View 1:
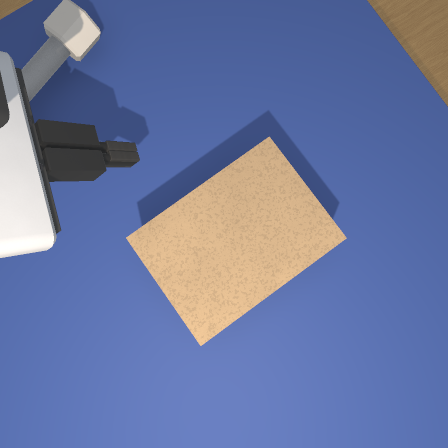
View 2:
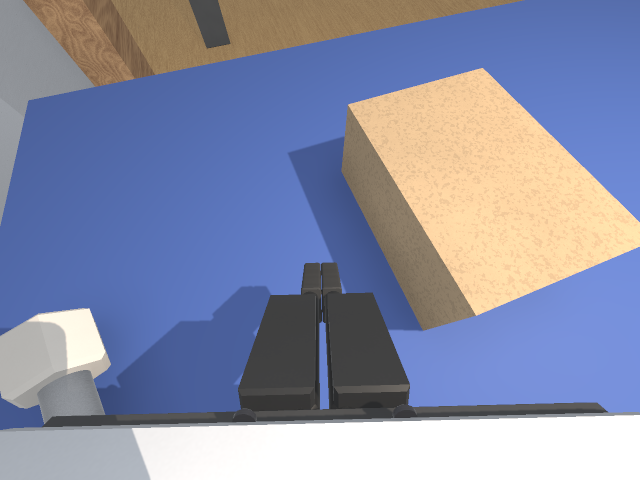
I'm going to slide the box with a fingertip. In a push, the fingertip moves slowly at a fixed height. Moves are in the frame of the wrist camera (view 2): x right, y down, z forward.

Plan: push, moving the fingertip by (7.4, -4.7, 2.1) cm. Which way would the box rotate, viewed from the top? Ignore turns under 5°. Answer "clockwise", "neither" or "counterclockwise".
neither
